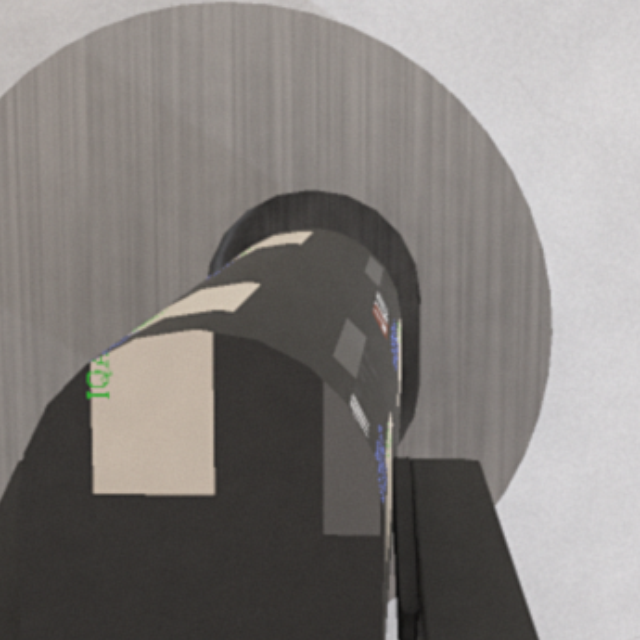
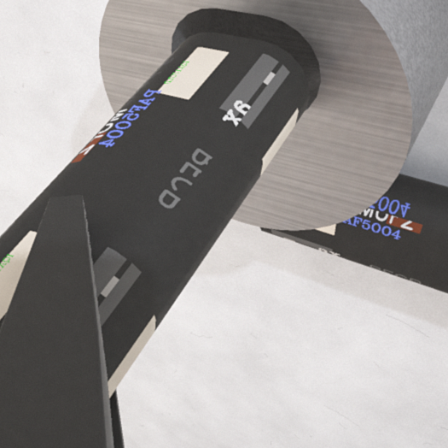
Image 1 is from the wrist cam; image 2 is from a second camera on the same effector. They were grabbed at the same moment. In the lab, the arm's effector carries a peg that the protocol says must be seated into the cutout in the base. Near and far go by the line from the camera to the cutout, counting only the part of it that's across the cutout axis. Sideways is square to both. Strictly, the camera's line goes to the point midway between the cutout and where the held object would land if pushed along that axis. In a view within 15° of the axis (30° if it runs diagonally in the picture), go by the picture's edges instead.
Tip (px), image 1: x=308, y=363
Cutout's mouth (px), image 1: x=312, y=340
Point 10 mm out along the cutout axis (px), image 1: x=308, y=350
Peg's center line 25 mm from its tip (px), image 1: x=294, y=393
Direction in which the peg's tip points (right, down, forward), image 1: [0.06, -0.16, 0.99]
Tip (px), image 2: x=239, y=80
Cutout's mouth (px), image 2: x=242, y=65
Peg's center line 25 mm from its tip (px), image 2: x=194, y=137
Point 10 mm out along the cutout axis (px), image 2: x=225, y=85
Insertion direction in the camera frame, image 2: [0.52, -0.64, 0.56]
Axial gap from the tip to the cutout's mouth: 6.6 mm
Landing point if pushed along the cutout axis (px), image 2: x=250, y=67
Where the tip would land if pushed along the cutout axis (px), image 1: x=311, y=356

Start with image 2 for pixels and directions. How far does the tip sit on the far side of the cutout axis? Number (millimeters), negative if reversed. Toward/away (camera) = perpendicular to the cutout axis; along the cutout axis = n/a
-1.2

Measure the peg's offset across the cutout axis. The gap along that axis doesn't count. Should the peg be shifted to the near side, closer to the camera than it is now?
No

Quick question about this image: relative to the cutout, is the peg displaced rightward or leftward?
It's displaced rightward.

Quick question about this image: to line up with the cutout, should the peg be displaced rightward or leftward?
It should be displaced leftward.

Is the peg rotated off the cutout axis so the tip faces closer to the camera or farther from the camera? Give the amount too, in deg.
0 degrees
